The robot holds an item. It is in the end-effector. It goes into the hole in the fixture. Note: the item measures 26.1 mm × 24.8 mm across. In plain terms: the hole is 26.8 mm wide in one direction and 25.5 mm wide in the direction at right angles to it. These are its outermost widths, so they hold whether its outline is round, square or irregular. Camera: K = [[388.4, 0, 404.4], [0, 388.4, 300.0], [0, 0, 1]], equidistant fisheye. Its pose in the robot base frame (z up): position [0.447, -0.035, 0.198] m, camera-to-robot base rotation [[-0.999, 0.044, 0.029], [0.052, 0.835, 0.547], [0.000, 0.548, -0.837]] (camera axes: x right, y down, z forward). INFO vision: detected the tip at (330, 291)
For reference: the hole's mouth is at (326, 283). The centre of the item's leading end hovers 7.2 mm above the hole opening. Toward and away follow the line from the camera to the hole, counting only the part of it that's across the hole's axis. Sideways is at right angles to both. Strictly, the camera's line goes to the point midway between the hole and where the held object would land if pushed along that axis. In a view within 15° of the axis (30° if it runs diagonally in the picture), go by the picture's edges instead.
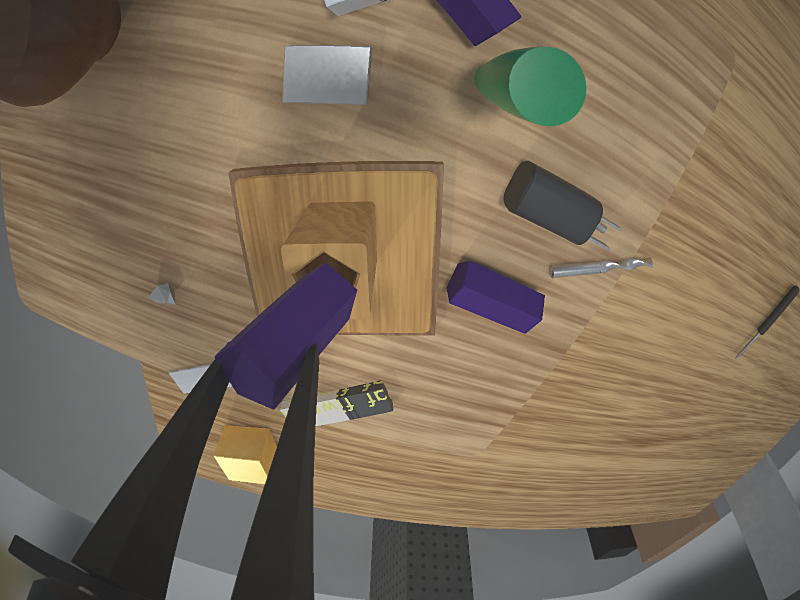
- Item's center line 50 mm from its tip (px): (252, 371)
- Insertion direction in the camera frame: [0.00, -0.55, 0.84]
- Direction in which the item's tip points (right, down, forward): [0.36, -0.52, 0.77]
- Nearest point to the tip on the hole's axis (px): (323, 292)
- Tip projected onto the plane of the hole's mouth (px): (332, 282)

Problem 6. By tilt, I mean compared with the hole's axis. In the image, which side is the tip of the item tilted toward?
Right

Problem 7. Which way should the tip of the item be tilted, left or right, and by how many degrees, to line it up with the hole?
Left, 19.6 degrees

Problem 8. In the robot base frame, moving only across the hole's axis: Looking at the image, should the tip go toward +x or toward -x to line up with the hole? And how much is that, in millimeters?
+x, 2.8 mm

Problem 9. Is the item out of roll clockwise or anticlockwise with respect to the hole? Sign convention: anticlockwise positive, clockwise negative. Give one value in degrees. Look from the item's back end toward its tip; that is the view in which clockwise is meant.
+0.3

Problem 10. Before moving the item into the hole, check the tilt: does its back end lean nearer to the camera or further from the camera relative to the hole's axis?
Further

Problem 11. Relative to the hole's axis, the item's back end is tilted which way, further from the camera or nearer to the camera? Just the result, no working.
Further

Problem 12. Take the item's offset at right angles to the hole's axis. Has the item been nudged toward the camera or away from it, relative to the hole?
Toward it

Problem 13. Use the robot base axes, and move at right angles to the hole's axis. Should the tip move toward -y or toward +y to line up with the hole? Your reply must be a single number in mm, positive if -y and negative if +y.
-0.3

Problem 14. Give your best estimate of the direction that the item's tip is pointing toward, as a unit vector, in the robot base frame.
[-0.36, 0.01, -0.93]

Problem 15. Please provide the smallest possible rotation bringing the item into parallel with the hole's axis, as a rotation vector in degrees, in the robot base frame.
[0, -21, 0]
